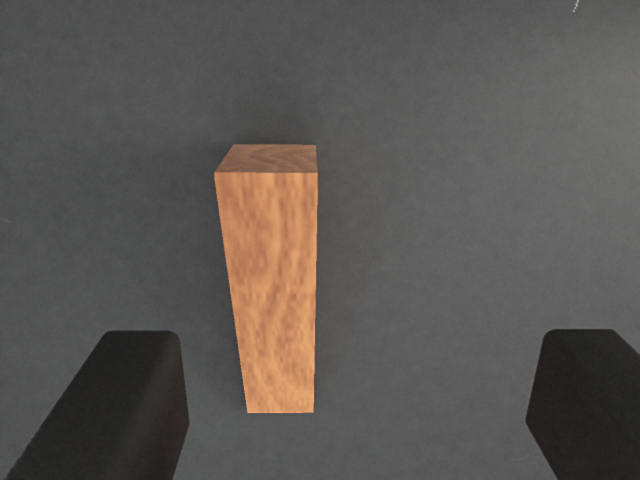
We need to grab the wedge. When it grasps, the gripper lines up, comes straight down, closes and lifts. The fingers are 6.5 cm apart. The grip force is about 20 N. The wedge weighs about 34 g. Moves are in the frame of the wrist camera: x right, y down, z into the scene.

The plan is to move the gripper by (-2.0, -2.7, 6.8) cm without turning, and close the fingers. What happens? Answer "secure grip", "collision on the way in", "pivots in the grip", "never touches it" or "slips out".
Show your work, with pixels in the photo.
Open fingertips: (180, 236) and (380, 237)
Their height above the table: 1.1 cm
Way in: clear.
The fingers overlap it by 2.0 cm from their tips.
Width at the pads: 2.6 cm
Once gripped, the pads press on it head-on.
Weight: about 34 g
Center of mass: (275, 268), 1.1 cm horizontally from the middle of where it's gripped
The pads can hold that.
Answer: secure grip
